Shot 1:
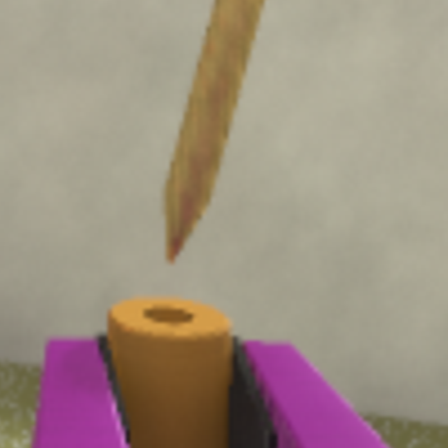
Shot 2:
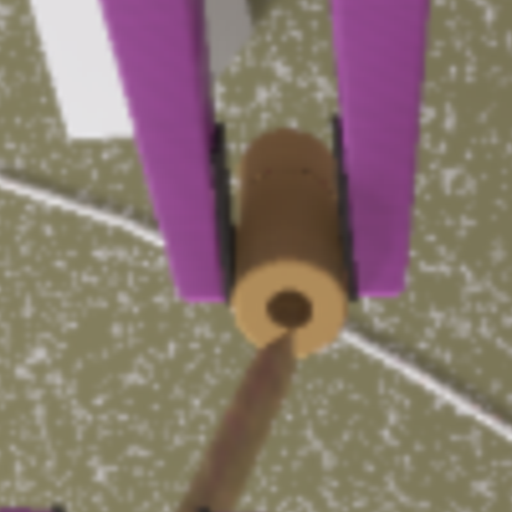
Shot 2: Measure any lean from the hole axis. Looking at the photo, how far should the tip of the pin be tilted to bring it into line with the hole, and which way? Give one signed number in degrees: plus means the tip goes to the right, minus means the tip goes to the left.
-14.0°

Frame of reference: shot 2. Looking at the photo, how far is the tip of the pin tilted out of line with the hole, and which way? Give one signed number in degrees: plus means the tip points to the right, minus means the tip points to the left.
14.0°

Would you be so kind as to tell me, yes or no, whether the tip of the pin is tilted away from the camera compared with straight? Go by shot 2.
No

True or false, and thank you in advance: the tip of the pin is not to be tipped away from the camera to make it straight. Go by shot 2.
False
